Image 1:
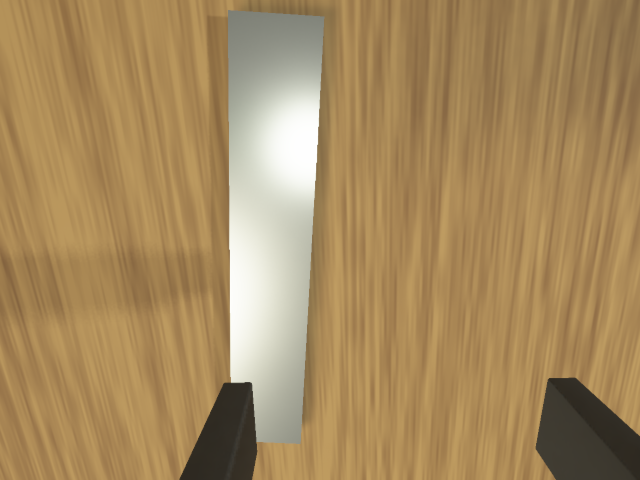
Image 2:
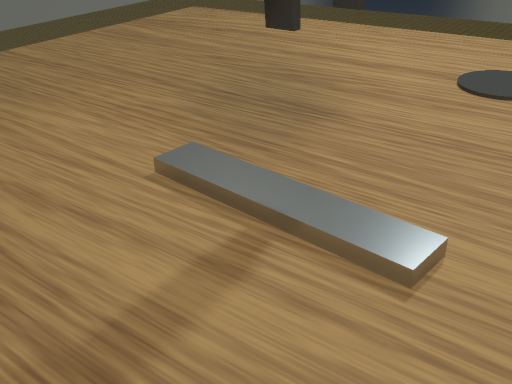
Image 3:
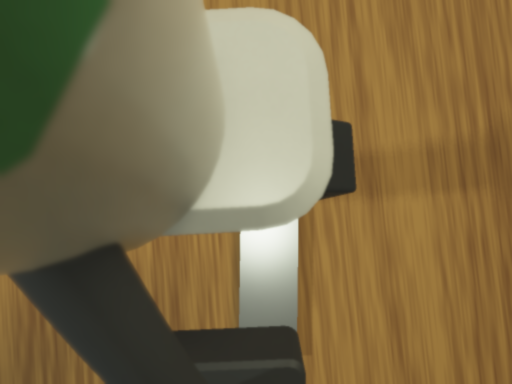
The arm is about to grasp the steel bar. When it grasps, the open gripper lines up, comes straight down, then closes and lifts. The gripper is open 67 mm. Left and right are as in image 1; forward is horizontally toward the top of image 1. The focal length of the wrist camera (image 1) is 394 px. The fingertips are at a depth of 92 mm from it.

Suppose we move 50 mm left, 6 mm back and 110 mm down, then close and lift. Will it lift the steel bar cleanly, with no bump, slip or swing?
Yes

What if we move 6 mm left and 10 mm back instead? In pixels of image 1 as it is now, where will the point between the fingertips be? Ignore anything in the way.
[371, 451]

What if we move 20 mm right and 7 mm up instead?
[499, 441]
